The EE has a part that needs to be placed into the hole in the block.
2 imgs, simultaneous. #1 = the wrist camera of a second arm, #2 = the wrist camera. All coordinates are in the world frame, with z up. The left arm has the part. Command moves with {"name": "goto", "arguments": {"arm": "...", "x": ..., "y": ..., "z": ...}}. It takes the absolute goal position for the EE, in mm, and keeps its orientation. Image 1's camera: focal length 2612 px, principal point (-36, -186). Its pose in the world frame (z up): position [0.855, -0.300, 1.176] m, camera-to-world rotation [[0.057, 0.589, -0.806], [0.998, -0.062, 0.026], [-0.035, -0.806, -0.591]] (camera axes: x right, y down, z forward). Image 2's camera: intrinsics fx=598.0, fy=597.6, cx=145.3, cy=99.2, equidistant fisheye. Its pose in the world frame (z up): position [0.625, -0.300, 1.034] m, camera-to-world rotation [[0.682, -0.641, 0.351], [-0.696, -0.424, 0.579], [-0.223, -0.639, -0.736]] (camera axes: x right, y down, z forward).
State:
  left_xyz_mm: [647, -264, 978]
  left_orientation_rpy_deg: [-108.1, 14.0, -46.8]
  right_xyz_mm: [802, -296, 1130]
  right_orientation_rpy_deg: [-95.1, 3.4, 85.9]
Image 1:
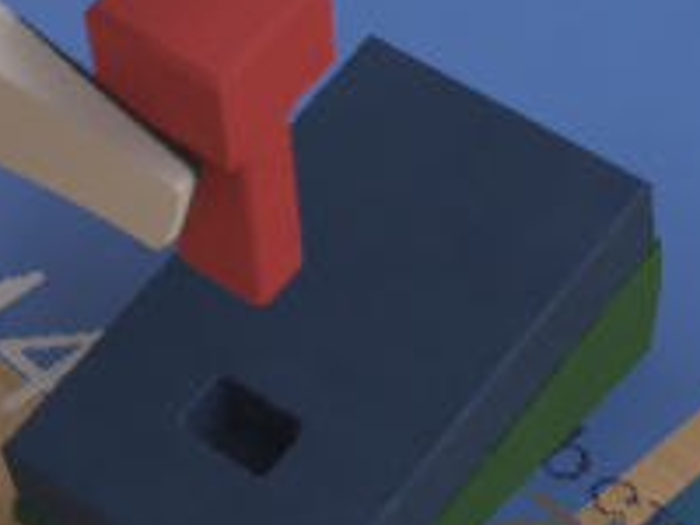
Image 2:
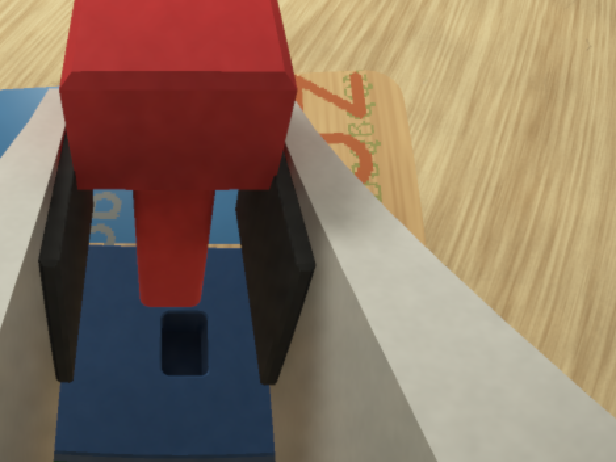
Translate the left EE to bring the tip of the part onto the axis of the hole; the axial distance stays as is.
{"name": "goto", "arguments": {"arm": "left", "x": 649, "y": -268, "z": 977}}

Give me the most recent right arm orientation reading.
[-95.1, 3.4, 85.9]
